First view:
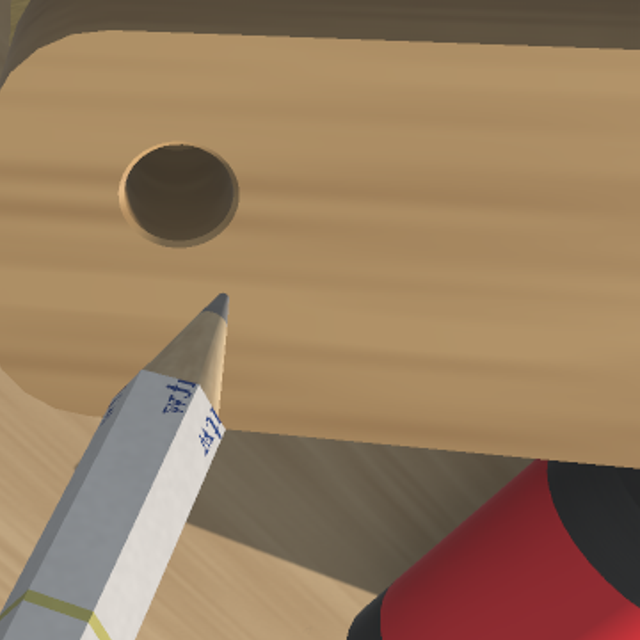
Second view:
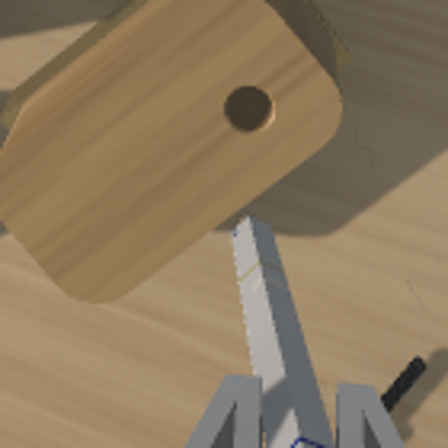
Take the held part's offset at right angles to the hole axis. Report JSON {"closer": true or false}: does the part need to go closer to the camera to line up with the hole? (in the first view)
{"closer": false}

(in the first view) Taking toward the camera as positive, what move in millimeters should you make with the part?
-3 mm

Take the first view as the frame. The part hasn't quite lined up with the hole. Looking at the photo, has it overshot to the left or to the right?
It has overshot to the right.

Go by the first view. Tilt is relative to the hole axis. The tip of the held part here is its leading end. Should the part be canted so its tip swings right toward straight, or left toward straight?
Left

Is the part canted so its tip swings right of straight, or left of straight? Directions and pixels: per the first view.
Right

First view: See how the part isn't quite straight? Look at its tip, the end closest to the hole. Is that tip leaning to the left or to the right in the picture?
Right

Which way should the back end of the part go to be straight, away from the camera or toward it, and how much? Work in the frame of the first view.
Toward the camera, 9 degrees.
